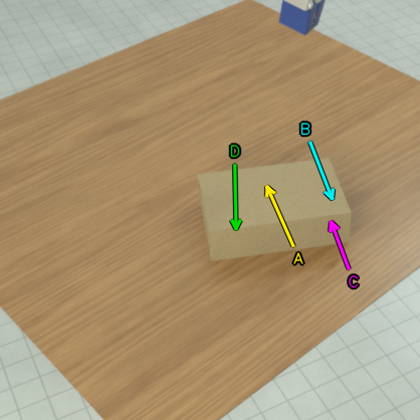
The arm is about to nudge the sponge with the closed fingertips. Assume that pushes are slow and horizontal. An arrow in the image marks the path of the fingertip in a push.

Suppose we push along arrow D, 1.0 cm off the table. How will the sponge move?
It slides, and turns counterclockwise by about 50° (seen from above).
